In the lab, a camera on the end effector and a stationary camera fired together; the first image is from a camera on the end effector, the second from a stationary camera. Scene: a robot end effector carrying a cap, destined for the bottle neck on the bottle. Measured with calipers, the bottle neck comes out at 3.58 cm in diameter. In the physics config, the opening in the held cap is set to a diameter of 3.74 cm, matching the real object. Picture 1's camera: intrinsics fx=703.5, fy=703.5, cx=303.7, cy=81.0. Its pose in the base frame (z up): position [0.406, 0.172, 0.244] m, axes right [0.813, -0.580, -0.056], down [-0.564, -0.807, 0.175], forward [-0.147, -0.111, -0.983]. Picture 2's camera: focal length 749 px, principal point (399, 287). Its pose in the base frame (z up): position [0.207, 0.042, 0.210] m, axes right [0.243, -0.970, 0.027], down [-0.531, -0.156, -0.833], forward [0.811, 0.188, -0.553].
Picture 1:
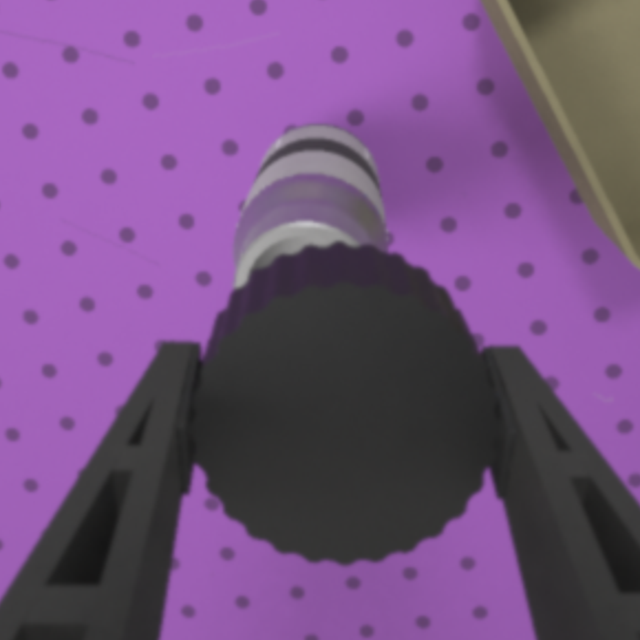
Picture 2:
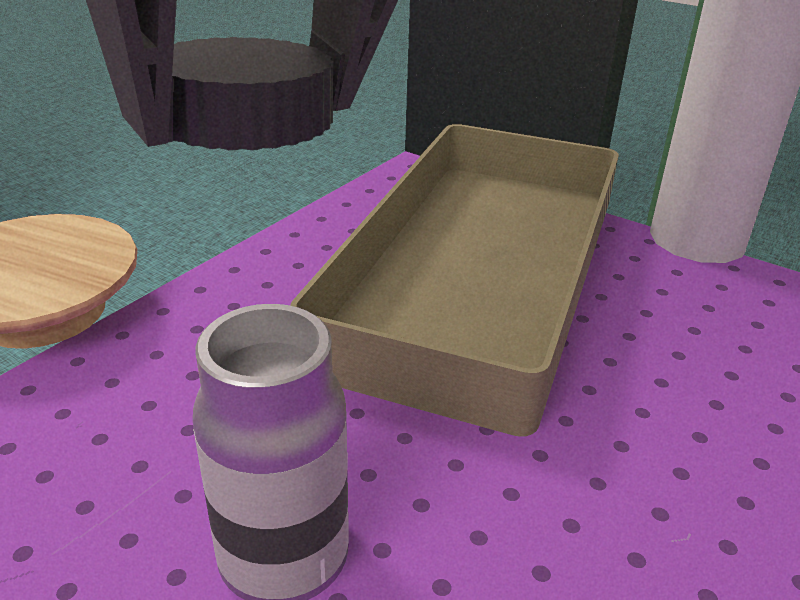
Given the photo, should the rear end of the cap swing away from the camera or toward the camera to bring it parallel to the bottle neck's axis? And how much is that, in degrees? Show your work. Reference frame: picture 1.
If it were straight, the cap would be seen about 32° from end-on
It's seen about 31° from end-on
Its rear end leans 32 - 31 = 1° toward the camera, so its leading end points away from the camera
Final answer: away, 1°
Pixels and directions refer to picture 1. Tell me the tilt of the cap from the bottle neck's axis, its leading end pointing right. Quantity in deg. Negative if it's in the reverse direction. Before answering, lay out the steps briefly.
Leading end at (339, 369)
10 mm back along its center line: (342, 408)
If it were straight, that would be at (339, 409)
The difference has a component of 3.6 px right
At about 6.87 px/mm, that's 3.6 / 6.87 = 0.5 mm
Its rear end leans asin(0.5 / 10) = 3° that way, so its leading end points left
Final answer: -3
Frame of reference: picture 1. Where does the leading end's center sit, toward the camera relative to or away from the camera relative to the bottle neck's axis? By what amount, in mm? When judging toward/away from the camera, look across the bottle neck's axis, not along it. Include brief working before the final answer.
Picture 1: leading end at (339, 369), bottle neck at (305, 293)
Picture 2: leading end at (244, 119), bottle neck at (264, 340)
Let g be the gap along the axis, d the offset away from picture 1's camera, and s the offset to the right in picture 1
s ≈ 7.5 mm
In picture 1 it looks 11.0 mm out along the axis: 0.45 g + 0.89 d - 0.04 s = 11.0
In picture 2 it looks 54.3 mm out along the axis: 0.8 g - 0.55 d + 0.26 s = 54.3
Solving: g = 55.0 mm, d = -15.1 mm
Final answer: toward, 15.1 mm
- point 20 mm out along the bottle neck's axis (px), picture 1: (300, 337)
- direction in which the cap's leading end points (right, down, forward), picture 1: [0.00, -0.15, 0.99]
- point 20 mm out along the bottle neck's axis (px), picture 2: (258, 277)
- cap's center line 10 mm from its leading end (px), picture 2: (242, 78)
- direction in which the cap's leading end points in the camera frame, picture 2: [-0.05, 0.86, 0.51]
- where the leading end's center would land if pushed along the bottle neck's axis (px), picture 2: (261, 304)
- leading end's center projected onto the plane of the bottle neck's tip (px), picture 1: (341, 235)
